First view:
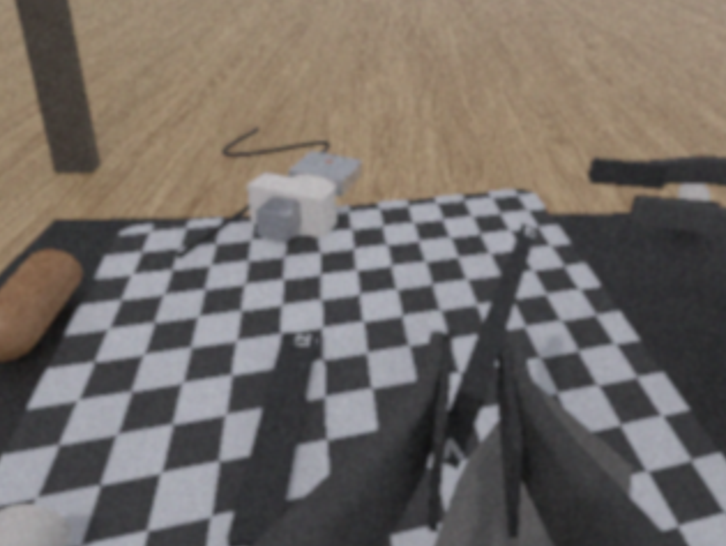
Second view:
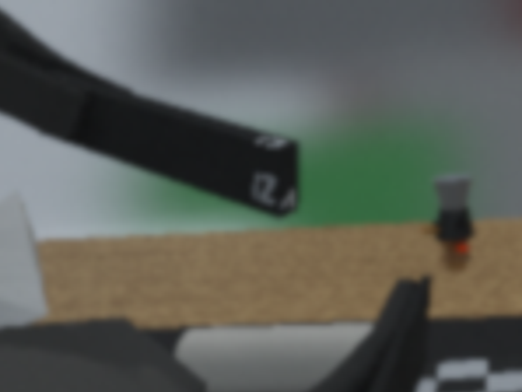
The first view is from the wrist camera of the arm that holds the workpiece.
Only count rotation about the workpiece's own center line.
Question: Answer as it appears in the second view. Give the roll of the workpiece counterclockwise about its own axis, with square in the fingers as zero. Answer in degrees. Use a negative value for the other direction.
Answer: 15
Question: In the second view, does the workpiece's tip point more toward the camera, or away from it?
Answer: toward
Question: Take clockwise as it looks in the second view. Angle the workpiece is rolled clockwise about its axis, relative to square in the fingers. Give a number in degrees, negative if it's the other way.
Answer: -15
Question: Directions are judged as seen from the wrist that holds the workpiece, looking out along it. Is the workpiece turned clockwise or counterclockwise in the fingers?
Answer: clockwise
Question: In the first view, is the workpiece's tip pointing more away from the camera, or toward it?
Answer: away
